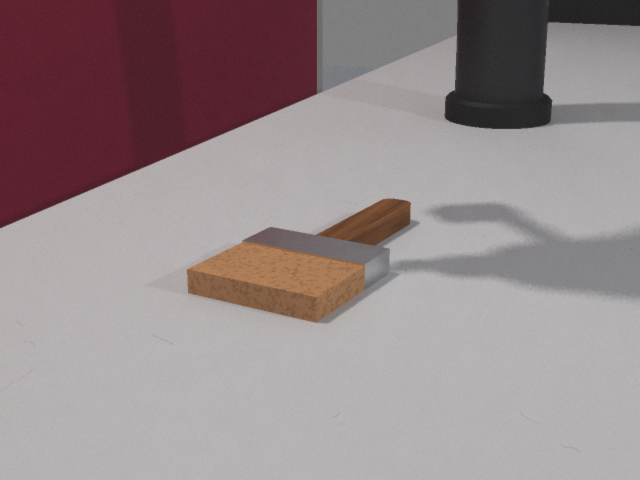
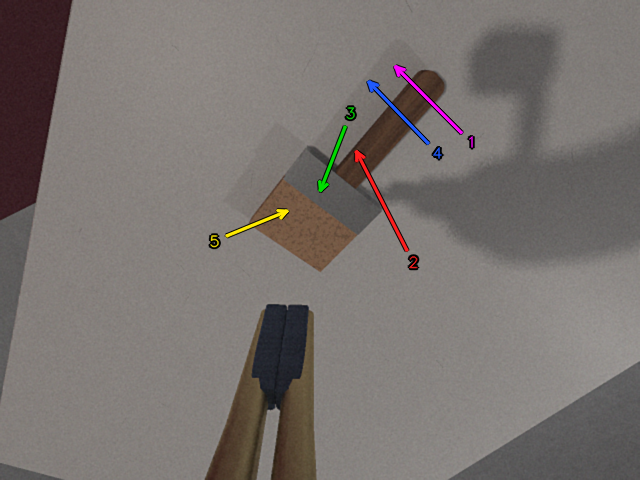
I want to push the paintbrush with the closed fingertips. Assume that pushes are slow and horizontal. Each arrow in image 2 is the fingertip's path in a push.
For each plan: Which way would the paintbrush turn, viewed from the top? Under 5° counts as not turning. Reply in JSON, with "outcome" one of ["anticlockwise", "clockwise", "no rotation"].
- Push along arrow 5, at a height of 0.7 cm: {"outcome": "no rotation"}
